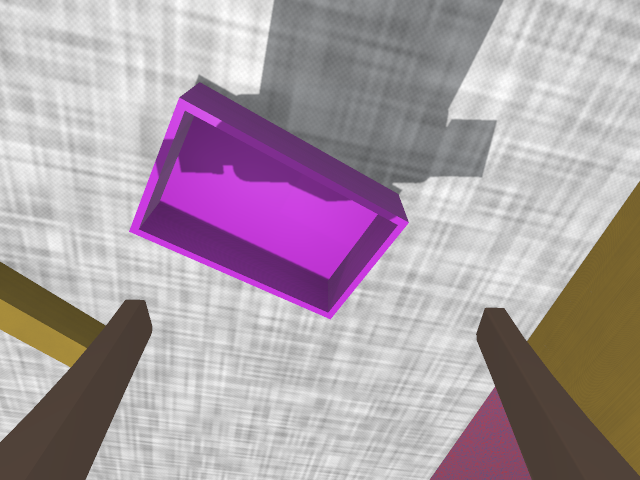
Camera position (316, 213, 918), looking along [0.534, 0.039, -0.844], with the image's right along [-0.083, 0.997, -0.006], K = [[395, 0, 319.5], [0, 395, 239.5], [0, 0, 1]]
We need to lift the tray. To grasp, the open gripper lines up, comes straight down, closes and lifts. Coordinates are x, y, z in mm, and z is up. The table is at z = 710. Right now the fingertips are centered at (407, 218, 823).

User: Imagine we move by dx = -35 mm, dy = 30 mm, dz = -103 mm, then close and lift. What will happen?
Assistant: A finger hits the tray on the way in.

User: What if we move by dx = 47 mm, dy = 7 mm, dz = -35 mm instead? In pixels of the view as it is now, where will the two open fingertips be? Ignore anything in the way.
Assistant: (206, 338) and (439, 343)

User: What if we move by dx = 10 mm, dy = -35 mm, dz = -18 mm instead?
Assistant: (76, 293) and (366, 300)
